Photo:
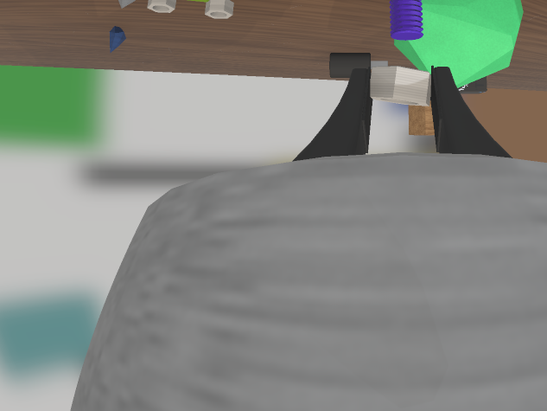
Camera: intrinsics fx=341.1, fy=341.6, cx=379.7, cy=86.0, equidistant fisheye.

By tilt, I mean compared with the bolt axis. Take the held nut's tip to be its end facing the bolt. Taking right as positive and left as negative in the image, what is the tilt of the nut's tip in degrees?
8°
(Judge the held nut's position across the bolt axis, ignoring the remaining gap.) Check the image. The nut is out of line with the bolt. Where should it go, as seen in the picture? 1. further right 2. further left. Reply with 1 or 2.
1
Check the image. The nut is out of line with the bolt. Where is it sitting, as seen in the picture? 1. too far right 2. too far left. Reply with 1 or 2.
2
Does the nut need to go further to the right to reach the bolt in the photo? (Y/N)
Y
